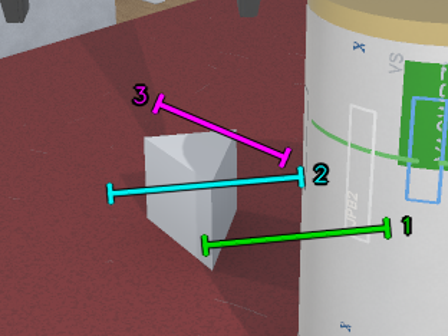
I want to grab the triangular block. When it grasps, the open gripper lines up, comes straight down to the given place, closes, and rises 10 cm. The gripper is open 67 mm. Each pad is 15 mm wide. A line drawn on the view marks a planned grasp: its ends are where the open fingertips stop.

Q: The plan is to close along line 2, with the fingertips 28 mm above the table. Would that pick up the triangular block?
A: Yes
